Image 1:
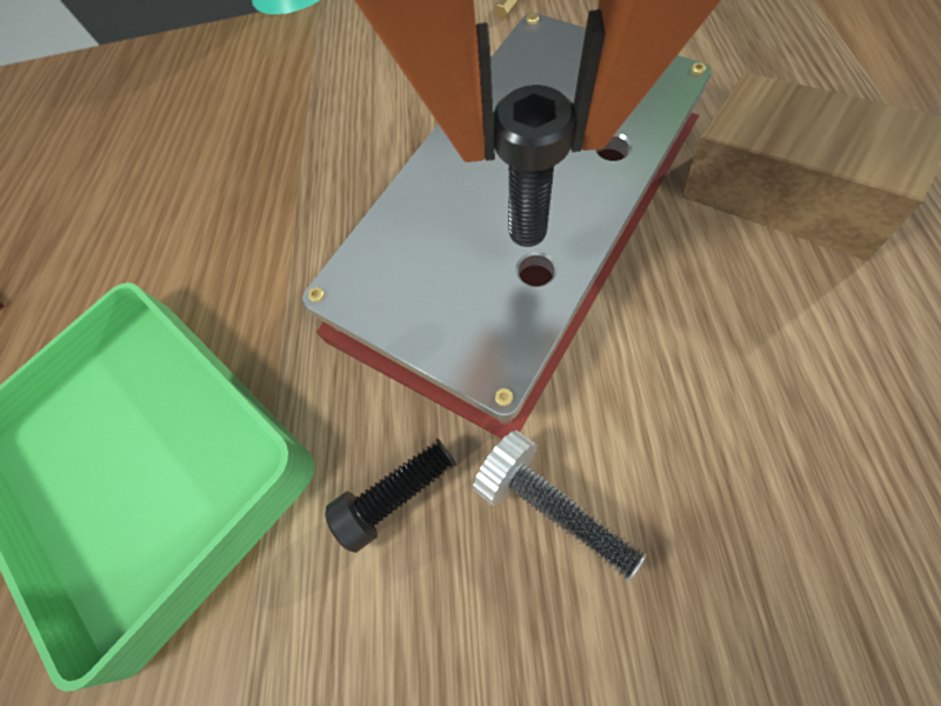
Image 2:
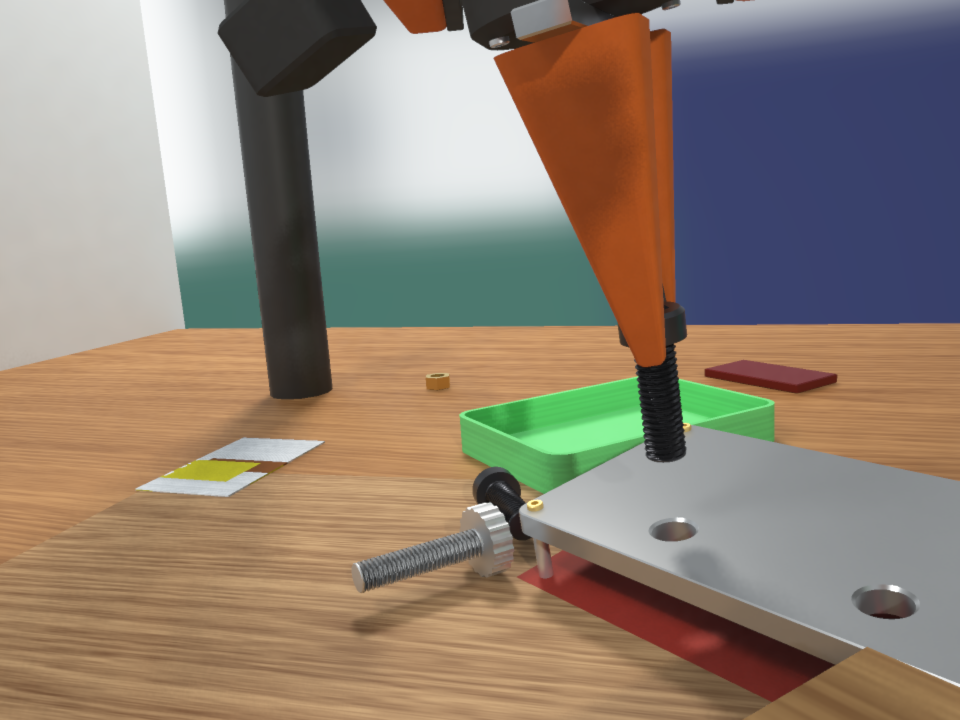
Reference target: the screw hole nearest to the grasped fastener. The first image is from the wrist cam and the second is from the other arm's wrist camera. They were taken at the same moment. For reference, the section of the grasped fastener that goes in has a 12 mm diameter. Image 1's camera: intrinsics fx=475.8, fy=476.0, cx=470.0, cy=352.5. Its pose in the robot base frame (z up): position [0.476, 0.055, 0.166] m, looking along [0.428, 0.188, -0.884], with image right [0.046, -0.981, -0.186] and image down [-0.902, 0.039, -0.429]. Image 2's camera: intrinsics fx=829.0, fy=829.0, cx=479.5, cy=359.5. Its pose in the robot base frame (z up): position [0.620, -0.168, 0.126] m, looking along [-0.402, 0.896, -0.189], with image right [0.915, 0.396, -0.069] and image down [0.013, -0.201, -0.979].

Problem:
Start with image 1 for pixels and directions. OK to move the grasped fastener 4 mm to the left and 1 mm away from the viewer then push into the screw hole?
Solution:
Not yet. That move goes the wrong way. Move the grasped fastener 4 mm to the right and 1 mm away from the viewer. Then guide it straight in.
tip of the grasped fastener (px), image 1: [527, 232]
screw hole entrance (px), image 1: [536, 269]
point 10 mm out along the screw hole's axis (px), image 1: [537, 252]
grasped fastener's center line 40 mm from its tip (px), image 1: [533, 125]
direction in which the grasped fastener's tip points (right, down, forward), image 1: [0.08, 0.38, 0.92]
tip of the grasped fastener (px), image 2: [666, 454]
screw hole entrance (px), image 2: [673, 529]
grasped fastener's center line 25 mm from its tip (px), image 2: [657, 373]
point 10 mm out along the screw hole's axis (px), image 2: [669, 498]
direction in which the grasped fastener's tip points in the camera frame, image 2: [0.16, 0.95, 0.27]
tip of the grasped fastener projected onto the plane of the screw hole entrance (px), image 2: [674, 523]
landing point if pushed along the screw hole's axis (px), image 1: [525, 270]
